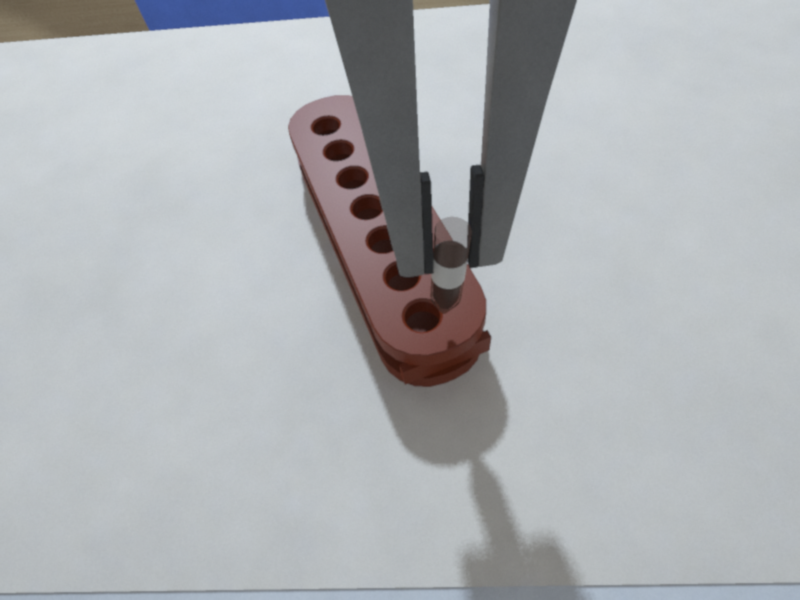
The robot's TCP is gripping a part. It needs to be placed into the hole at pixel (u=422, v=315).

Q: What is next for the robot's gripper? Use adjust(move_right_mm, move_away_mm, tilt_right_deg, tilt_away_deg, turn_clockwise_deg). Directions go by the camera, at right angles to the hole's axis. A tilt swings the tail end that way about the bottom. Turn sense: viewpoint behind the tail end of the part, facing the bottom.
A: adjust(-7.0, 2.8, -4, 0, 0)

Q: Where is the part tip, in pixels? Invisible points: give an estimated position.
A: (444, 310)

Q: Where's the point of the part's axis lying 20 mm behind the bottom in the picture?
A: (448, 272)

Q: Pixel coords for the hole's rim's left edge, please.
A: (404, 315)

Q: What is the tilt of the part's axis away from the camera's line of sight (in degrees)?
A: 32

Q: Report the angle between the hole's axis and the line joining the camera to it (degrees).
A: 31

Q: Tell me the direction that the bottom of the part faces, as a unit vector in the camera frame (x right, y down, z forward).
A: [0.01, 0.54, 0.84]

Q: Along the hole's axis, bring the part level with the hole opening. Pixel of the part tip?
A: (444, 321)
